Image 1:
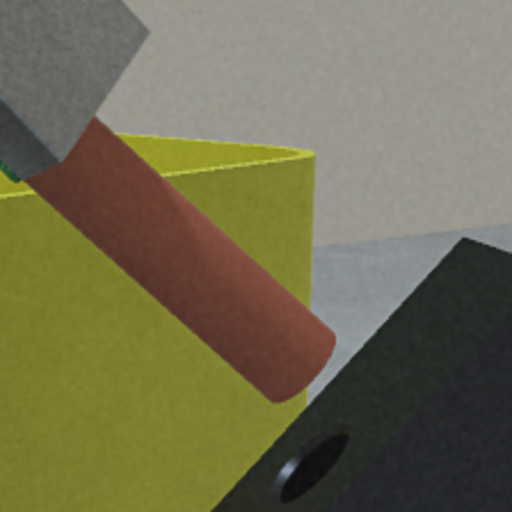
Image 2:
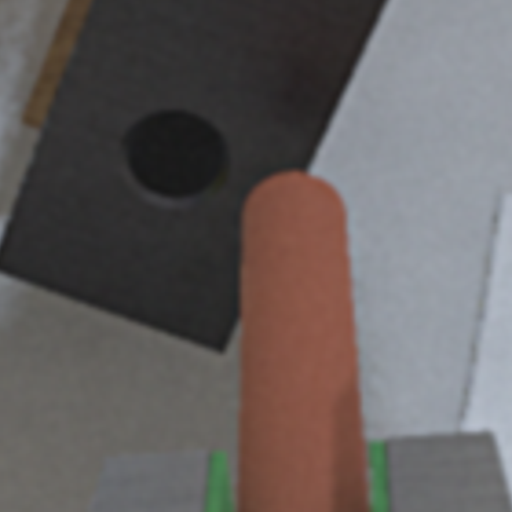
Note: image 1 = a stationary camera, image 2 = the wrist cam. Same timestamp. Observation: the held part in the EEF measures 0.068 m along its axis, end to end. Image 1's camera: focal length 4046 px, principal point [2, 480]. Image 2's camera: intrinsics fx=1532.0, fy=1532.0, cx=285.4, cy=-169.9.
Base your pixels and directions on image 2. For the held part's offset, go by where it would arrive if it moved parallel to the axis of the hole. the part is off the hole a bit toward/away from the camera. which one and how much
toward, 3 mm
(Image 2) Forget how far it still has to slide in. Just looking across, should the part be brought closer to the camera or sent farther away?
farther away
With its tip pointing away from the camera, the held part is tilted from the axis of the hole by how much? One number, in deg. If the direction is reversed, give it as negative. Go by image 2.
-3
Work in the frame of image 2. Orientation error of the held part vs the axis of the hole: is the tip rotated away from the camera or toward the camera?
Toward
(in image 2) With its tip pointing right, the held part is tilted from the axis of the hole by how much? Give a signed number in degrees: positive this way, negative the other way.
-3
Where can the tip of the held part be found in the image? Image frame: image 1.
[301, 366]
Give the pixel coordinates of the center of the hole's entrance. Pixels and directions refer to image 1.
[309, 464]
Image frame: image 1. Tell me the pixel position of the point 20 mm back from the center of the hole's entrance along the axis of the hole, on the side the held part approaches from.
[188, 346]
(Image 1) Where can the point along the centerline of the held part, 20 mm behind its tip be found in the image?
[173, 251]
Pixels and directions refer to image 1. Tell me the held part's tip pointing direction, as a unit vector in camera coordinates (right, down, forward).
[0.71, 0.61, 0.35]
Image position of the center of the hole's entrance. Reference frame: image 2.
[174, 159]
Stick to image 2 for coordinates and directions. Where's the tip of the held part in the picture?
[295, 216]
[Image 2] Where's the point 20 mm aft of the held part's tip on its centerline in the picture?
[298, 353]
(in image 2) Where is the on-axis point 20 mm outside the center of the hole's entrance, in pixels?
[153, 265]
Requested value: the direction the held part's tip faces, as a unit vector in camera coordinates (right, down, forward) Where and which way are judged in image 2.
[-0.01, -0.36, 0.93]
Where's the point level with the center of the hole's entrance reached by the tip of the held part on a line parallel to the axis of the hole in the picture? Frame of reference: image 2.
[297, 152]
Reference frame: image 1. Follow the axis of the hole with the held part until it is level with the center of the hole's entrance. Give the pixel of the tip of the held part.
[379, 442]
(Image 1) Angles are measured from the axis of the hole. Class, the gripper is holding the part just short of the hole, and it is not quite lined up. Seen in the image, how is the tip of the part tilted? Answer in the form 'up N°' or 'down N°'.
up 2°
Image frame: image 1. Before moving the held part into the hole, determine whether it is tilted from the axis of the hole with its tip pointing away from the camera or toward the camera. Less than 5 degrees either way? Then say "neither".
neither
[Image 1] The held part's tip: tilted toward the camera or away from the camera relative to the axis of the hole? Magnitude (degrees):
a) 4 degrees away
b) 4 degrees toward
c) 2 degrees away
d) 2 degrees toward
a
